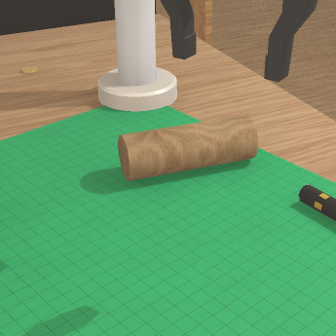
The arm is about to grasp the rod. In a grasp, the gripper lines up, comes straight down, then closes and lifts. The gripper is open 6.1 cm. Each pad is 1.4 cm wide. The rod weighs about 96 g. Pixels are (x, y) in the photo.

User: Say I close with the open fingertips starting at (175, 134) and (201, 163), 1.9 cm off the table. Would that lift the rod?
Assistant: Yes.
